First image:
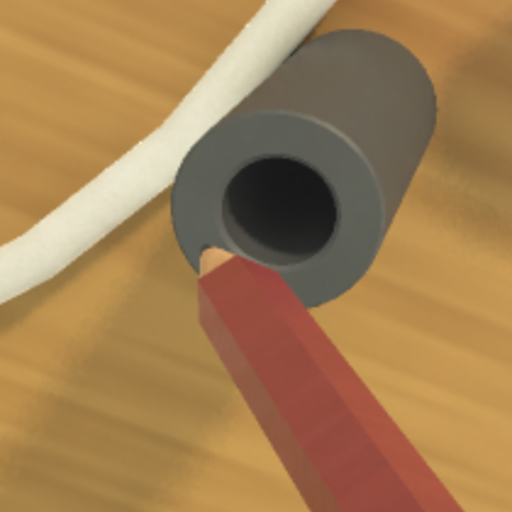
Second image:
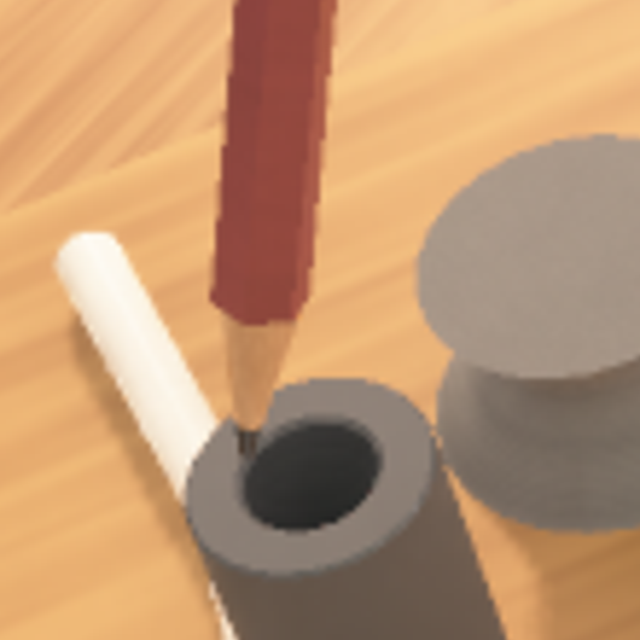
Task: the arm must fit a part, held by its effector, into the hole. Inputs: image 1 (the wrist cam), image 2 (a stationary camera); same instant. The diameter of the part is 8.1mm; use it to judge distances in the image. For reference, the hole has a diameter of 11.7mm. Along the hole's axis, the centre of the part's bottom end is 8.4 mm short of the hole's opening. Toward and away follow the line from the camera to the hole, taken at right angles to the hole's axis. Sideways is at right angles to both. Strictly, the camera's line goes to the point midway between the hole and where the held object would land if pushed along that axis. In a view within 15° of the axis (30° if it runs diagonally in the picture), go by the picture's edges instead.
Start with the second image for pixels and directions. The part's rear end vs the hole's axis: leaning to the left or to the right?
Right
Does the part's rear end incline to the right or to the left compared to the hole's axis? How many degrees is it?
Right, 21°
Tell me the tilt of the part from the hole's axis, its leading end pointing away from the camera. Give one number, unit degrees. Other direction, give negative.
-9
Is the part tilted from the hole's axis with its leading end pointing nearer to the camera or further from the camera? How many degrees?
Nearer, 9°
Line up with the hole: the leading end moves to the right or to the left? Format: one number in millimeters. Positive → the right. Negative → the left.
4.4
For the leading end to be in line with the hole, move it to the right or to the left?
Right
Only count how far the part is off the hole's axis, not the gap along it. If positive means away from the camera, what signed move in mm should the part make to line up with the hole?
+3.7 mm
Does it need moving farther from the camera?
Yes.
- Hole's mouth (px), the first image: x=278, y=213
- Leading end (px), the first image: x=205, y=248
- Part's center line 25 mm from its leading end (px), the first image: x=259, y=328
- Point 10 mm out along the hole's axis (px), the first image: x=259, y=238
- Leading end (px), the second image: x=246, y=460
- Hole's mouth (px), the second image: x=309, y=473
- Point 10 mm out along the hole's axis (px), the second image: x=279, y=397
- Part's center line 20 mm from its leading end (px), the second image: x=263, y=259
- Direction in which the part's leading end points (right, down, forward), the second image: [-0.16, 0.87, 0.47]
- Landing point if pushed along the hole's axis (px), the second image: x=271, y=523
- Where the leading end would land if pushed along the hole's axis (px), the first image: x=223, y=226
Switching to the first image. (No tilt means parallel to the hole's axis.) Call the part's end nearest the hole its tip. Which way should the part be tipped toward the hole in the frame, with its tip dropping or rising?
dropping
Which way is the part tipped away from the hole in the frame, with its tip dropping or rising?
rising
